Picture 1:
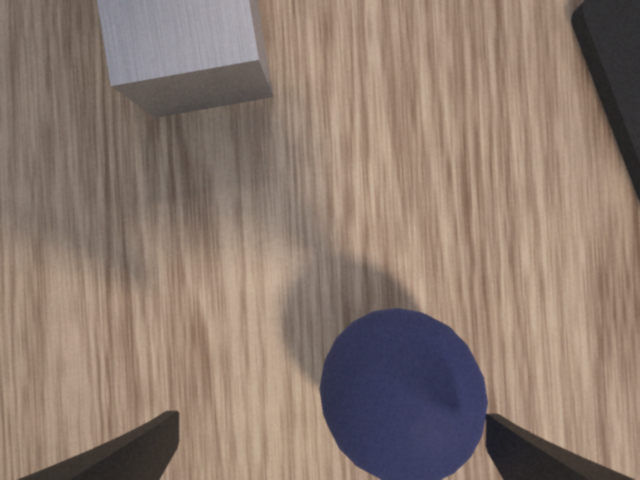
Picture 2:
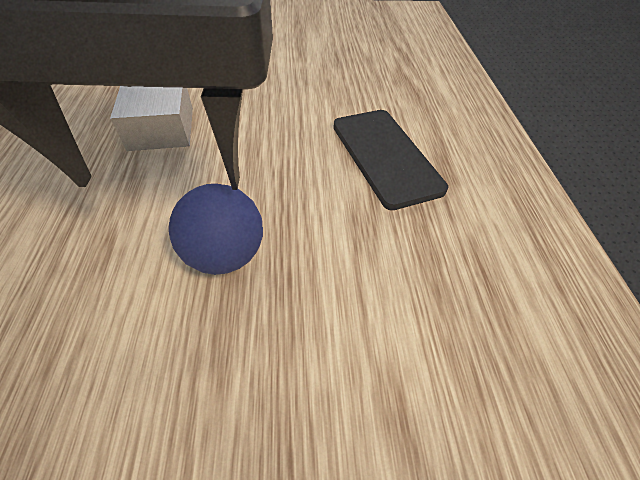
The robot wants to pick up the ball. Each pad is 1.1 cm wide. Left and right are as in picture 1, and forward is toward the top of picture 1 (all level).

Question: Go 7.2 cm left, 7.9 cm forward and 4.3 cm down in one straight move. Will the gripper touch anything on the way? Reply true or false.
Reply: false
